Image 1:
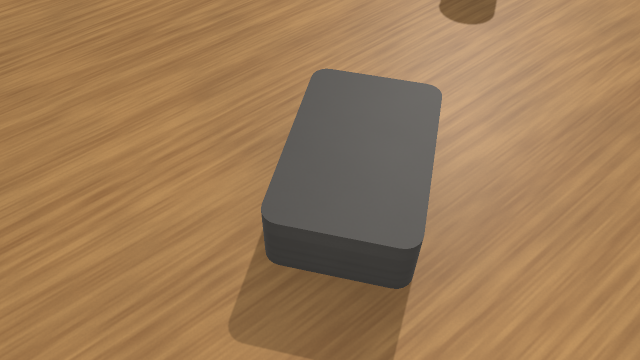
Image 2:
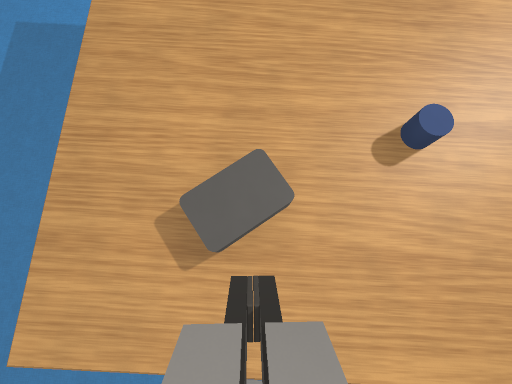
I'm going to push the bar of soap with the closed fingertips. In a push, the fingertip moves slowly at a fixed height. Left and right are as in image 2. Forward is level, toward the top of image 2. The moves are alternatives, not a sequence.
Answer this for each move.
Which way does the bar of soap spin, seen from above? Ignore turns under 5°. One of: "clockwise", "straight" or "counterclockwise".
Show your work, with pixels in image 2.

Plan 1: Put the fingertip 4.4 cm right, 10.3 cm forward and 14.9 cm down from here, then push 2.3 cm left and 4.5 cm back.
Center of mass: (237, 201)
Path: (296, 167) to (274, 210)
Looking along the push, its line passes 3.6 cm left of the center of mass.
Pushing on the left turns it clockwise.
Answer: clockwise

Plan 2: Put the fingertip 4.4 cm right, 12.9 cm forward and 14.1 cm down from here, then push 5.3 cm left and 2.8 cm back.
Center of mass: (237, 201)
Path: (296, 139) to (244, 165)
Looking along the push, its line passes 2.9 cm right of the center of mass.
Pushing on the right turns it counterclockwise.
Answer: counterclockwise

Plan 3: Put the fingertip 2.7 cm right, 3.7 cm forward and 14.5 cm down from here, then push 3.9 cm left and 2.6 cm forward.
Center of mass: (237, 201)
Path: (281, 231) to (241, 204)
Looking along the push, its line passes 0.1 cm left of the center of mass.
That leaves almost no lever to turn it.
Answer: straight

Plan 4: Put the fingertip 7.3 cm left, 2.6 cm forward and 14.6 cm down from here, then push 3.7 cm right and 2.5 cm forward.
Center of mass: (237, 201)
Path: (175, 243) to (215, 216)
The line of the push goes through the center of mass.
That leaves almost no lever to turn it.
Answer: straight

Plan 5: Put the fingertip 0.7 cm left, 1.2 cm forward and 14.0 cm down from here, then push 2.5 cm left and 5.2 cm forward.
Center of mass: (237, 201)
Path: (244, 258) to (218, 202)
Looking along the push, its line passes 1.7 cm left of the center of mass.
Pushing on the left turns it clockwise.
Answer: clockwise

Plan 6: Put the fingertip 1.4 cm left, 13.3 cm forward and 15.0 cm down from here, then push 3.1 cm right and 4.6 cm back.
Center of mass: (237, 201)
Path: (239, 139) to (269, 182)
Looking along the push, its line passes 3.8 cm left of the center of mass.
Pushing on the left turns it clockwise.
Answer: clockwise
